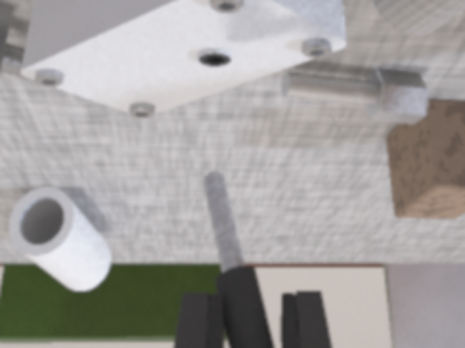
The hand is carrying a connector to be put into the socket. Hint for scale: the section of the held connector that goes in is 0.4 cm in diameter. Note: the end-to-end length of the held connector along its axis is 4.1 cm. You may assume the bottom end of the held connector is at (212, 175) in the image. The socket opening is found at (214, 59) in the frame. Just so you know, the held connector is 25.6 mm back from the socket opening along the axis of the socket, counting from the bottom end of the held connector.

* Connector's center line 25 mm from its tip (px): (245, 319)
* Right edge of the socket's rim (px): (224, 59)
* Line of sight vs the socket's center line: 66°
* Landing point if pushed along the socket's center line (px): (215, 45)
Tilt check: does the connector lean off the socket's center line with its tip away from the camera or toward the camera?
Away
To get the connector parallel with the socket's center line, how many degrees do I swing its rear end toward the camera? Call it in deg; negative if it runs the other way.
-11
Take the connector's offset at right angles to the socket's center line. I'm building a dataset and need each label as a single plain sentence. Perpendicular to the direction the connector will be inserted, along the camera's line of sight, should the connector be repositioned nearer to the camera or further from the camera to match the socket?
It should be repositioned further from the camera.
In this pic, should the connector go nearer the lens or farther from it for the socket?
Farther
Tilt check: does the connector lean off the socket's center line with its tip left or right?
Left
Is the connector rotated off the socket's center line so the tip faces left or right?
Left
